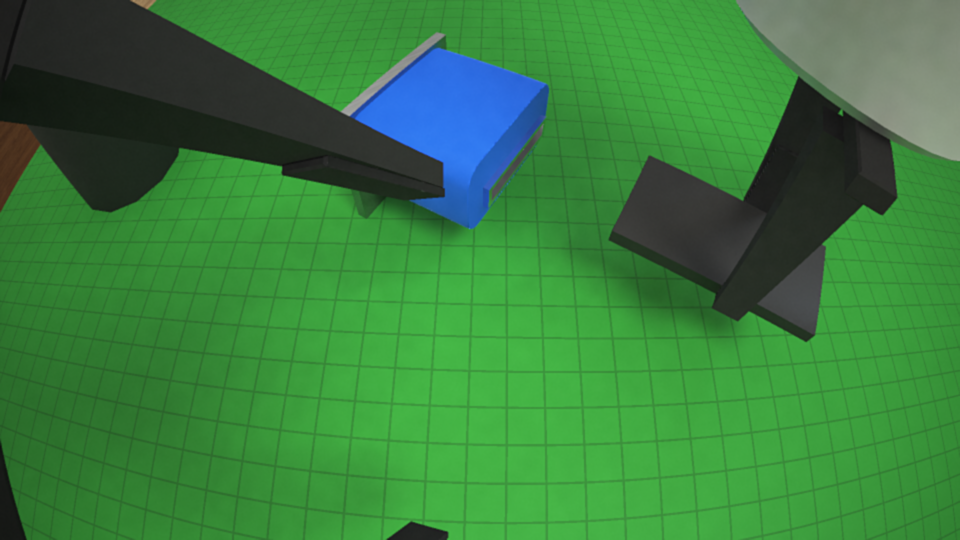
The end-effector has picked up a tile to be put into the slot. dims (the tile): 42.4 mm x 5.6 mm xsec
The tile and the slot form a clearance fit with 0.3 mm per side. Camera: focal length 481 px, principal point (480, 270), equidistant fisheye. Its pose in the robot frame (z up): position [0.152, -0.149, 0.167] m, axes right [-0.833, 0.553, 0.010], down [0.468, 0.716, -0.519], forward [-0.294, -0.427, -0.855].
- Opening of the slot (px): (519, 159)
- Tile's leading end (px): (630, 194)
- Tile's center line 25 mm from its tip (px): (692, 224)
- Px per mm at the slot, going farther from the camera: 0.7
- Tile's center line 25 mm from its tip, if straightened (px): (692, 224)
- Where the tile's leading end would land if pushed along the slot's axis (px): (520, 146)
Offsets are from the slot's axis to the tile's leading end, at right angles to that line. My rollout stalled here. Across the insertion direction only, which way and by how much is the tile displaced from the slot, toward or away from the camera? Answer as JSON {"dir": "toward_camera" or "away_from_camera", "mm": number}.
{"dir": "toward_camera", "mm": 5.0}
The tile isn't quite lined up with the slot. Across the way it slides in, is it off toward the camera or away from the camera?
toward
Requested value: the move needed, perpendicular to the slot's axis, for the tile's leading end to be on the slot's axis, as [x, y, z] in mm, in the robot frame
[0.2, 0.1, -7.1]
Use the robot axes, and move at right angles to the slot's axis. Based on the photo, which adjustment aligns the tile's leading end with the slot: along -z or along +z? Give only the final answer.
-z
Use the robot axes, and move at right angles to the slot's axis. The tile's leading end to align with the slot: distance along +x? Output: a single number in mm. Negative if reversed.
0.2
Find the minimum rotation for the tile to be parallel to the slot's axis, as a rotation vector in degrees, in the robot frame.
[0, 0, 0]
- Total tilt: 0 deg
